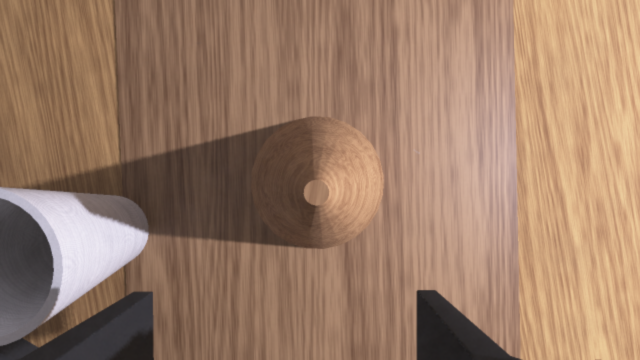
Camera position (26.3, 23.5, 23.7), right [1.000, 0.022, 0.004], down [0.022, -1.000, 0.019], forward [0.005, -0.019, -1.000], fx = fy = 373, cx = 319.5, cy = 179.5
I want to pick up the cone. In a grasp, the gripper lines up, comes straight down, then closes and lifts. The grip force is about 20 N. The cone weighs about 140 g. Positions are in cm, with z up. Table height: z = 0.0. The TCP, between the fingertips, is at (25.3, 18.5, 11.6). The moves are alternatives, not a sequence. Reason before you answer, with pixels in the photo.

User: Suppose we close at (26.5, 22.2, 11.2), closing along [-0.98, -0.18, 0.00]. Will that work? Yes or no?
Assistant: Open fingertips: (196, 233) and (449, 192)
Their height above the table: 11.2 cm
Way in: clear.
The fingers overlap it by 0.6 cm from their tips.
Width at the pads: 1.1 cm
Once gripped, the pads press on it about 20° from head-on.
Weight: about 140 g
Center of mass: (317, 184), 0.1 cm horizontally from the middle of where it's gripped
The pads can hold that.
Answer: Yes

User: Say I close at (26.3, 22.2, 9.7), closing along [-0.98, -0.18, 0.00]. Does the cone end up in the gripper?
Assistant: Open fingertips: (203, 225) and (430, 189)
Their height above the table: 9.7 cm
Way in: clear.
The fingers overlap it by 2.0 cm from their tips.
Width at the pads: 2.0 cm
Once gripped, the pads press on it about 20° from head-on.
Weight: about 140 g
Center of mass: (317, 184), 0.2 cm horizontally from the middle of where it's gripped
The pads can hold that.
Answer: Yes.

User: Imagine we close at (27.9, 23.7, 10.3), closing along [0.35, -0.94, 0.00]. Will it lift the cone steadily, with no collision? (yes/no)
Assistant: Open fingertips: (325, 55) and (404, 283)
Their height above the table: 10.3 cm
Way in: clear.
The fingers overlap it by 0.5 cm from their tips.
They only catch its edge, so the first finger pushes it aside.
Answer: no

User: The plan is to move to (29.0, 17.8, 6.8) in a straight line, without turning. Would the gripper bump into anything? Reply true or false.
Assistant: Path of the gripper's tip: (285, 327) to (374, 301)
Height above the table: 11.6 cm to 6.8 cm
Nothing is in the way.
Answer: false

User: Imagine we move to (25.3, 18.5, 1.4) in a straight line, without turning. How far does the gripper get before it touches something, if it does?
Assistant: Path of the gripper's tip: (285, 327) to (300, 257)
Height above the table: 11.6 cm to 1.4 cm
Nothing is in the way.
Answer: All the way

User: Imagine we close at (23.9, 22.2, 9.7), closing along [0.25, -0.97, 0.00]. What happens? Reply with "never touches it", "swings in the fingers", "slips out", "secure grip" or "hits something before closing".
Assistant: Open fingertips: (226, 96) and (279, 319)
Their height above the table: 9.7 cm
Way in: clear.
Between the pads: nothing. They close 0.2 cm to the side of it.
Answer: never touches it

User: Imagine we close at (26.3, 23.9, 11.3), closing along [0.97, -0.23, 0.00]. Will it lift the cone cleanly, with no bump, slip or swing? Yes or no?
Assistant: Open fingertips: (193, 130) and (445, 194)
Their height above the table: 11.3 cm
Way in: clear.
The fingers overlap it by 0.5 cm from their tips.
Width at the pads: 1.0 cm
Once gripped, the pads press on it about 20° from head-on.
Weight: about 140 g
Center of mass: (317, 184), 0.2 cm horizontally from the middle of where it's gripped
The pads can hold that.
Answer: Yes
